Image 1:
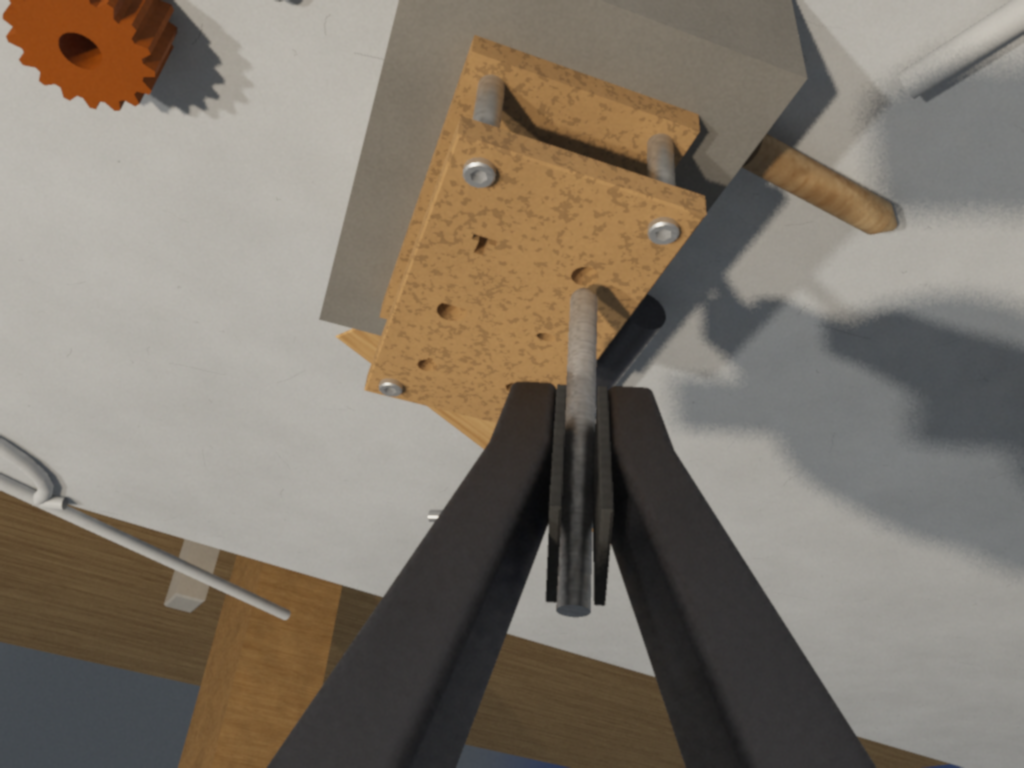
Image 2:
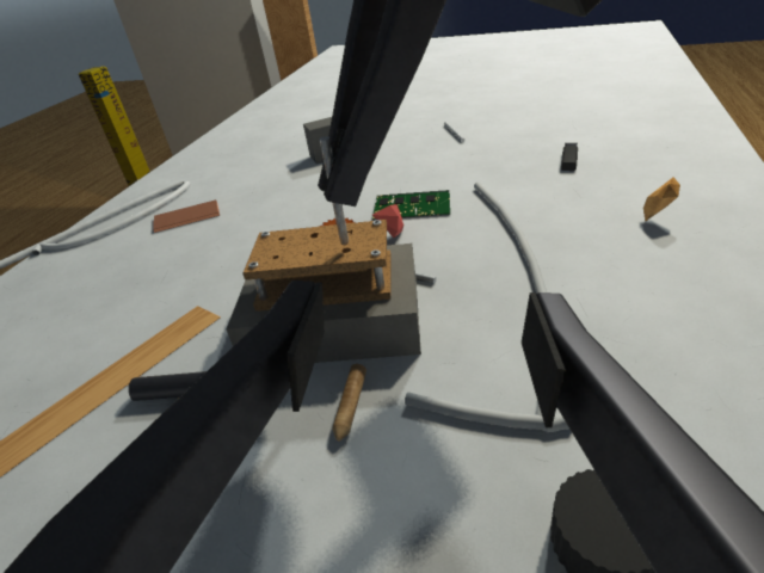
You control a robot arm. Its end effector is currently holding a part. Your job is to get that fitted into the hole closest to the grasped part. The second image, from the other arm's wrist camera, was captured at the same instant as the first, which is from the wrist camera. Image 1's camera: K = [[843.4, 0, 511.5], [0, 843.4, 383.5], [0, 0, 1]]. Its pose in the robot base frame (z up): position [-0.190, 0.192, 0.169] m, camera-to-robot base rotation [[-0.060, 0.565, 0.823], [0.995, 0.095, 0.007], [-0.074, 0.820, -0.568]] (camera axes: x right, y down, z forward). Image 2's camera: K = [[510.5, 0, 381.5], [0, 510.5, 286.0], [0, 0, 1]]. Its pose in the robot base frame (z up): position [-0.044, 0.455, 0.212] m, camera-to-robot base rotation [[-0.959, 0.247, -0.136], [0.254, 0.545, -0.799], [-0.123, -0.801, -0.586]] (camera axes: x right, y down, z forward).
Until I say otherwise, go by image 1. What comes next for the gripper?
It's lined up and straight, so slide it straight in.
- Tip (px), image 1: [584, 291]
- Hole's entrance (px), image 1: [585, 276]
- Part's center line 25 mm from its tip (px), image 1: [580, 401]
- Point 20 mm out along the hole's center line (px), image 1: [582, 360]
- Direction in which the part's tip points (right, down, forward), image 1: [0.07, -0.82, 0.57]
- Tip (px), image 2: [345, 244]
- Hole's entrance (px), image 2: [346, 250]
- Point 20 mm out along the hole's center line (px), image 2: [340, 219]
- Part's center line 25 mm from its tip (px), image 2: [337, 205]
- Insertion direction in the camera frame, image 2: [0.12, 0.80, 0.59]
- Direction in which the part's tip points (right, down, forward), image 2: [0.12, 0.80, 0.59]
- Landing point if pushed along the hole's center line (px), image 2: [346, 250]
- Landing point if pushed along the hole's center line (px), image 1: [584, 276]
